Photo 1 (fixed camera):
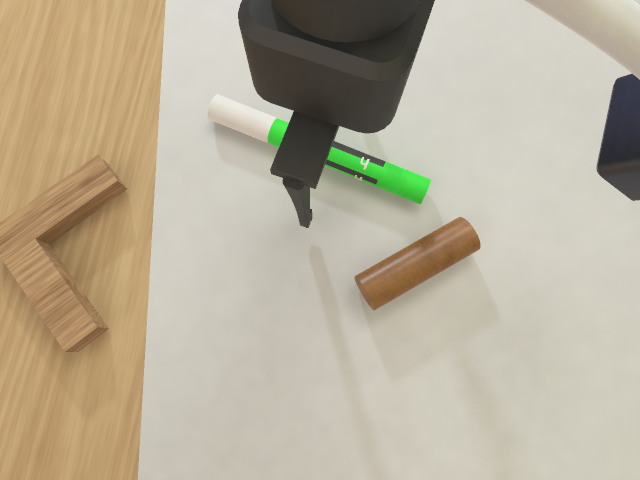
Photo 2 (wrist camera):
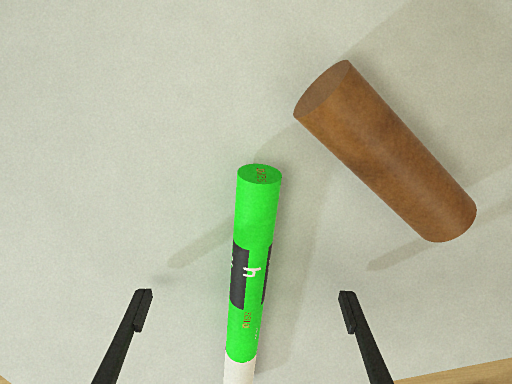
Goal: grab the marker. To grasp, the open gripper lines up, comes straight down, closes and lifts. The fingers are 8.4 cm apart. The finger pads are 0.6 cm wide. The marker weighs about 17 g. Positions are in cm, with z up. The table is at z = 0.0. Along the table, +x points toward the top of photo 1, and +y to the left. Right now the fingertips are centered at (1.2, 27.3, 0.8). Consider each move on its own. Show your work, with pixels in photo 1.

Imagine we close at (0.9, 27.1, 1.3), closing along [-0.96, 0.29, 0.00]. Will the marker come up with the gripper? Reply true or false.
Open fingertips: (315, 219) and (354, 93)
Their height above the table: 1.3 cm
Way in: clear.
The fingers overlap it by 0.3 cm from their tips.
They meet a corner or a slope.
That's too steep for friction to hold.
Answer: false

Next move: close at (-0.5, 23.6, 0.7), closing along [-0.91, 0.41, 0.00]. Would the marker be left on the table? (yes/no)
Open fingertips: (366, 243) and (418, 122)
Their height above the table: 0.7 cm
Way in: clear.
The fingers overlap it by 0.9 cm from their tips.
Width at the pads: 1.5 cm
Once gripped, the pads press on it head-on.
Weight: about 17 g
Center of mass: (317, 148), 5.0 cm horizontally from the middle of where it's gripped
The pads can hold that.
Answer: no

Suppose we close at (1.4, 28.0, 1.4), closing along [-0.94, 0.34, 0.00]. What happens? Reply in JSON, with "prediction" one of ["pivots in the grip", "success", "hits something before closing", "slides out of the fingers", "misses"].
Open fingertips: (295, 210) and (342, 86)
Their height above the table: 1.4 cm
Way in: clear.
The fingers overlap it by 0.2 cm from their tips.
They meet a corner or a slope.
That's too steep for friction to hold.
Answer: {"prediction": "slides out of the fingers"}
